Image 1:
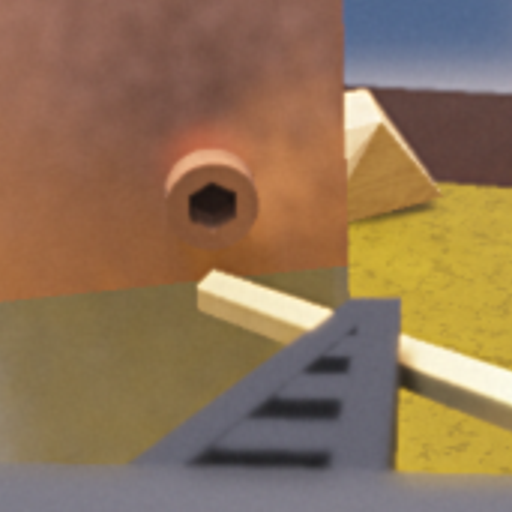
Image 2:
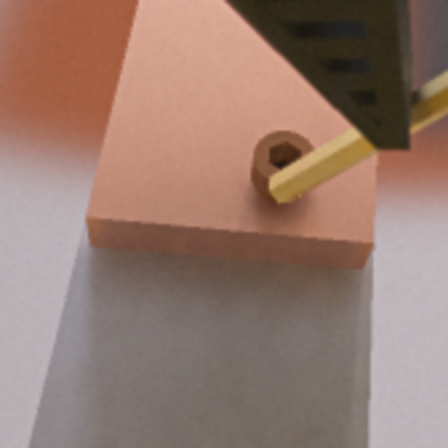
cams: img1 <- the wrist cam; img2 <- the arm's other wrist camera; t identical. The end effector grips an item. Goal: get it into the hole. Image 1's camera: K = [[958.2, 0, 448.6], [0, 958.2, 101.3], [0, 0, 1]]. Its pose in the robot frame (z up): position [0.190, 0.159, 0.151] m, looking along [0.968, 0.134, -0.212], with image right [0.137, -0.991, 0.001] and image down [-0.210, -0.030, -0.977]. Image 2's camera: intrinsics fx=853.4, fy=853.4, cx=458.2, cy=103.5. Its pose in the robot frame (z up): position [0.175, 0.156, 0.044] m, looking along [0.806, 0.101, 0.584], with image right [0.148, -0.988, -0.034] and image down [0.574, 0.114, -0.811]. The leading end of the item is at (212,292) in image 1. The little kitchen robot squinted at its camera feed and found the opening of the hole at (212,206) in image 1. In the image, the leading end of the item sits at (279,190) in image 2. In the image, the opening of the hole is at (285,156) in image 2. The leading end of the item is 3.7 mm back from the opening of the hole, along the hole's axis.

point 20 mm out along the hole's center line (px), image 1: (222,275)
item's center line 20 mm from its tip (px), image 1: (343,340)
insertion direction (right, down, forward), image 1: [-0.27, -0.20, 0.94]
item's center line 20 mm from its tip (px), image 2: (373,135)
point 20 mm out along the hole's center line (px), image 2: (300,82)
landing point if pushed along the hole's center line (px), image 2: (276,202)
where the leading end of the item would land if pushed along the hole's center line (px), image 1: (211,279)

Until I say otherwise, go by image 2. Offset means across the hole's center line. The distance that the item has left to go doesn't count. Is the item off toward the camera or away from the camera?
toward the camera

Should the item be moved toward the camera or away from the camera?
away from the camera

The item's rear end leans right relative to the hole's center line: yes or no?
yes

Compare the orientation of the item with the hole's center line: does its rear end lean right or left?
right

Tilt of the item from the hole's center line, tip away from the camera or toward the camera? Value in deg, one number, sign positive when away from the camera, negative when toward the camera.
-6

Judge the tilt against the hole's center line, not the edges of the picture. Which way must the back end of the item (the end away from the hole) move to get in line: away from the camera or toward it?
Toward it

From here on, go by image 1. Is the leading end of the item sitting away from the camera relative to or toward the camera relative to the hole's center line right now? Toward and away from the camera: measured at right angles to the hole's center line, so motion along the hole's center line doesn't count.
away

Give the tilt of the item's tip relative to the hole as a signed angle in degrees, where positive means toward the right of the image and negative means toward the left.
-34°

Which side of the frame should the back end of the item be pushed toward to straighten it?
Left
